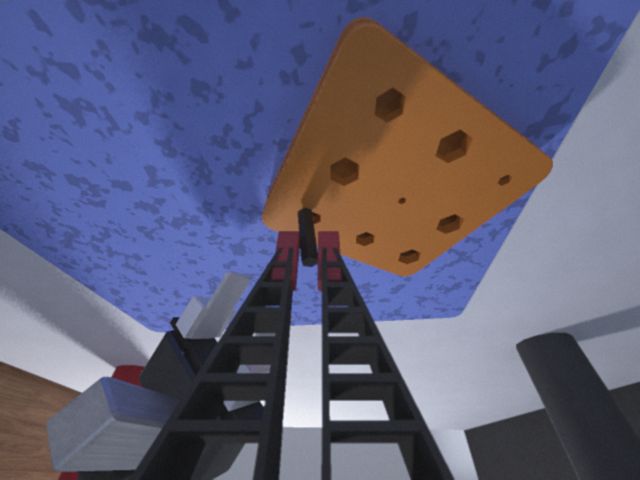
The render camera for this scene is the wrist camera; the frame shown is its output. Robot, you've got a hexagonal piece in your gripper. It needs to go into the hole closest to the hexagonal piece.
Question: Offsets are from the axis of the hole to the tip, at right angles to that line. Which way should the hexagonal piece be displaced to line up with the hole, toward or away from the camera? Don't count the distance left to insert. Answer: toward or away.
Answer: away

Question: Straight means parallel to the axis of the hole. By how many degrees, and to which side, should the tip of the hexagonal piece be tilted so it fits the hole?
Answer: 7° to the right

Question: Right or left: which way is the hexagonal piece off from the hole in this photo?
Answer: It's off to the left.

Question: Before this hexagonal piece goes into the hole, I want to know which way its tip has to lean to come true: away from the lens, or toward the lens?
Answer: Away from the lens

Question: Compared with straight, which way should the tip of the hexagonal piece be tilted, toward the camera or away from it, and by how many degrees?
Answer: Away from the camera, 3°

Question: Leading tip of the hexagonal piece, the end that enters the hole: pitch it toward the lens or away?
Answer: Away
